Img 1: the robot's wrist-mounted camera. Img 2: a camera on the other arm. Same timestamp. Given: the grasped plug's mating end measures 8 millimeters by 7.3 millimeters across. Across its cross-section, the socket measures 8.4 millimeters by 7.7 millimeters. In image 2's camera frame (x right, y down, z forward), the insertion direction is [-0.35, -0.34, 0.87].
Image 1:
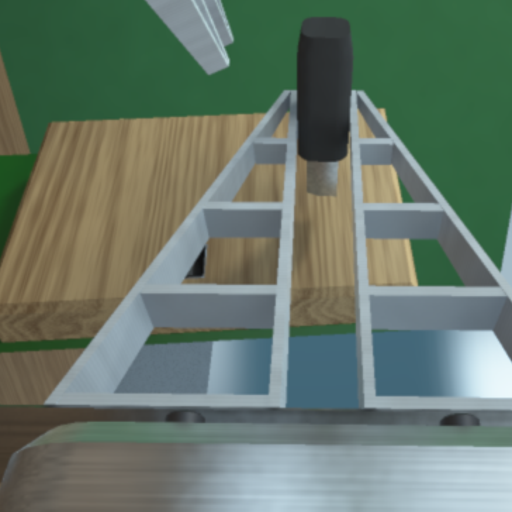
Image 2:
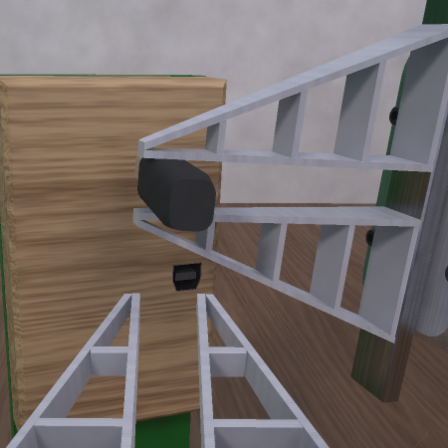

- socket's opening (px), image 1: (188, 261)
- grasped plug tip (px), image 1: (321, 185)
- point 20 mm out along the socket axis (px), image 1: (174, 213)
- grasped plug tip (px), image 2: (150, 169)
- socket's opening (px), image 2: (186, 277)
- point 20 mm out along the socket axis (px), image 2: (216, 301)
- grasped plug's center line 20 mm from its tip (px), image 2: (166, 183)
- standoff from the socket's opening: 8 mm
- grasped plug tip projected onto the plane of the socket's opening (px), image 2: (140, 164)
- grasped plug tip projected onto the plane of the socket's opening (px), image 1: (321, 204)

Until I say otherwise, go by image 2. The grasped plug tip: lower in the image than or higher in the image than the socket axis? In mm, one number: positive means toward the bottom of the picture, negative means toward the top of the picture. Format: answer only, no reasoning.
-33

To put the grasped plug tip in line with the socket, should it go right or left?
right

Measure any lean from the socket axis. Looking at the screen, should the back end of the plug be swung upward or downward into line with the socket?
downward

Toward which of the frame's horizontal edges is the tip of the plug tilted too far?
Toward the bottom edge

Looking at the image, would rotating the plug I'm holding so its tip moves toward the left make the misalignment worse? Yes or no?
No
